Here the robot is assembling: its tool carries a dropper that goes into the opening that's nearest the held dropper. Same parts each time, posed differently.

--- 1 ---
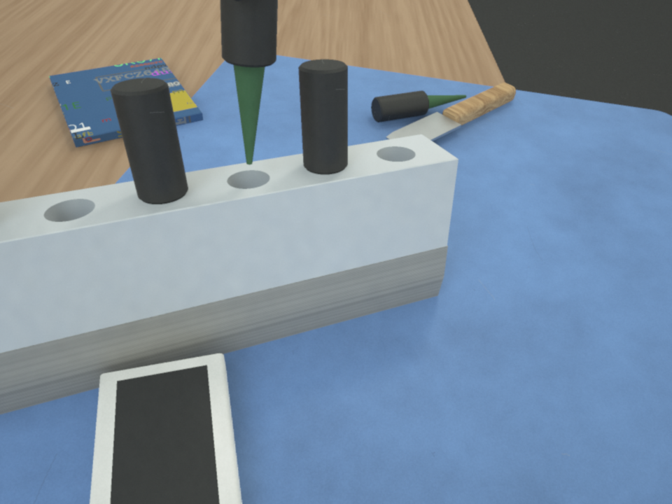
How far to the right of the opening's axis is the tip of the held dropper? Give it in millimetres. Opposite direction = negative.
1
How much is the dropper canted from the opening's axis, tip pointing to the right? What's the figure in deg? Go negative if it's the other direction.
-6
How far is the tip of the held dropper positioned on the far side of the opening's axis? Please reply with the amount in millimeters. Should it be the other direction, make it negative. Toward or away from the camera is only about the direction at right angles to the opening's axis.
-2
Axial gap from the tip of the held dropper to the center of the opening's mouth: 8 mm

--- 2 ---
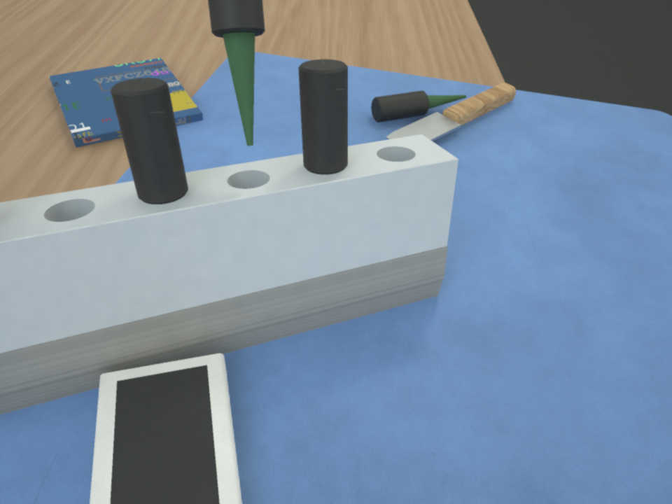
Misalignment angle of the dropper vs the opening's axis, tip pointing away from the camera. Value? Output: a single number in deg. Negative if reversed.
-18
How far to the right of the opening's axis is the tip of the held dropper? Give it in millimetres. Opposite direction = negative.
2
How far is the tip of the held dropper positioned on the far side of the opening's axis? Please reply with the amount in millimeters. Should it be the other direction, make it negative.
-6
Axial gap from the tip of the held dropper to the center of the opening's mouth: 17 mm

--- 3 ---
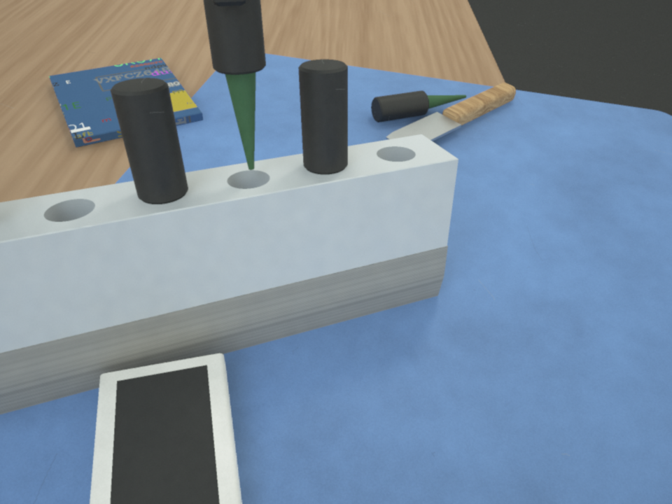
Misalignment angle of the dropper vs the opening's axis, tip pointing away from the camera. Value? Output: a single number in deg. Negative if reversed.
0
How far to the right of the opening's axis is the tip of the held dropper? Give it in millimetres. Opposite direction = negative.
2
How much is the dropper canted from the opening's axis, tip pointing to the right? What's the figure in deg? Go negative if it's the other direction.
0
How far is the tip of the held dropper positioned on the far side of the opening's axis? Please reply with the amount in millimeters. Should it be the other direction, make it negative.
0
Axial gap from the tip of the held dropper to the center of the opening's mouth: 4 mm

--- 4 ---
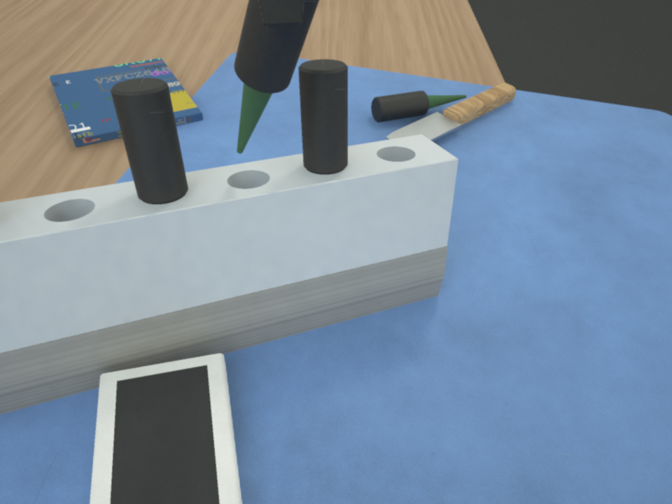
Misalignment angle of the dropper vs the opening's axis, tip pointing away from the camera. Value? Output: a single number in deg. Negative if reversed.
28
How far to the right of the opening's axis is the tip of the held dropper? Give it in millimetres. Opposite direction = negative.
-2
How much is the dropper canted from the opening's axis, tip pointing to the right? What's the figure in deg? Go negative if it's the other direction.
-16
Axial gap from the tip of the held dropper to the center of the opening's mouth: 12 mm

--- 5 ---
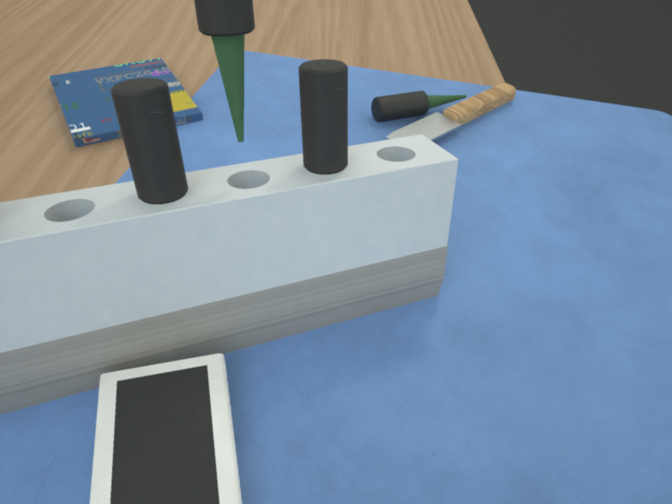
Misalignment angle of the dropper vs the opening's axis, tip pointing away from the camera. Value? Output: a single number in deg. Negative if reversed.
0
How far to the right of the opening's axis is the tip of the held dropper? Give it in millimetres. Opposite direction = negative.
-1
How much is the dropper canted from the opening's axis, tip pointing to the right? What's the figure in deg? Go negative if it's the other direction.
0
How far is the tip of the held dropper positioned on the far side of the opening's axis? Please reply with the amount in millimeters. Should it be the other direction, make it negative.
-3
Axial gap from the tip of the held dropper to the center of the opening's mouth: 18 mm

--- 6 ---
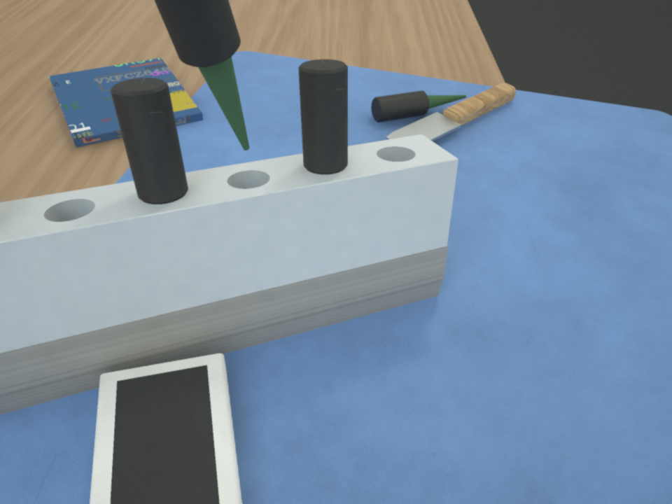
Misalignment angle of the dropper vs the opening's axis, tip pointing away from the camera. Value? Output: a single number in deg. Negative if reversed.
19
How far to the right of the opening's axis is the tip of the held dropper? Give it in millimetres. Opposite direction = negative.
1
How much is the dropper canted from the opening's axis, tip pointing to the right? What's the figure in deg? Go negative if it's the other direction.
11
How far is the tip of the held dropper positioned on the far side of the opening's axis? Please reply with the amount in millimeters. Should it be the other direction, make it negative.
-17
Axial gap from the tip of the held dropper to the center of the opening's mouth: 20 mm

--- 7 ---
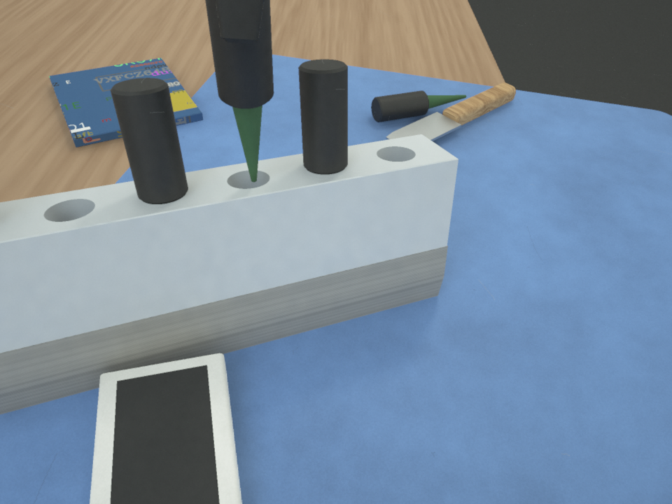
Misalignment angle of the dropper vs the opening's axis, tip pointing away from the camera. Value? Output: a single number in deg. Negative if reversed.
16
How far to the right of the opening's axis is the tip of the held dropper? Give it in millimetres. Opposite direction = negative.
2
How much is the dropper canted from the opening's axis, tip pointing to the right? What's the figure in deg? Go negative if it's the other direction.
-1
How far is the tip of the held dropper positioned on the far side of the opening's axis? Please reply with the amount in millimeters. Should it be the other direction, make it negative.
-3
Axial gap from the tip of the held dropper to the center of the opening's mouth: 0 mm

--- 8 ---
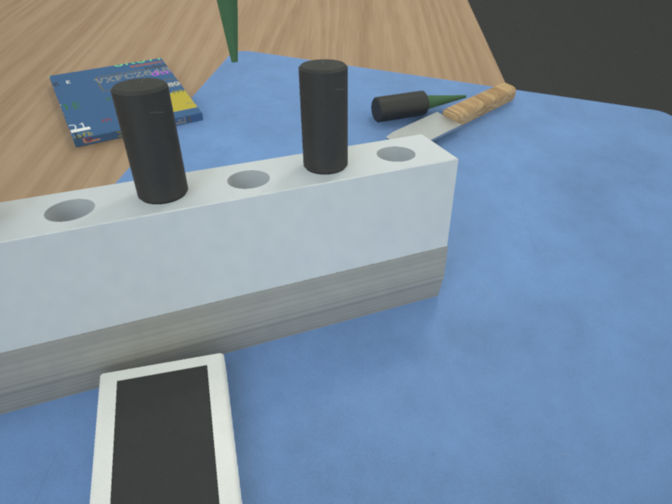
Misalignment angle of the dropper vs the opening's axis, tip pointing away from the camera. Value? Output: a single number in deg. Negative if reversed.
0
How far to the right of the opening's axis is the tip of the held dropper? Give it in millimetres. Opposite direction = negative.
0
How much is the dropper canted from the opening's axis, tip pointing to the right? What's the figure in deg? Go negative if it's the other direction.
0
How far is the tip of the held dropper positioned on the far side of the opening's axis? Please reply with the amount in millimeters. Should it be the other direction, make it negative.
0
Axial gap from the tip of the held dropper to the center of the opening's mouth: 47 mm
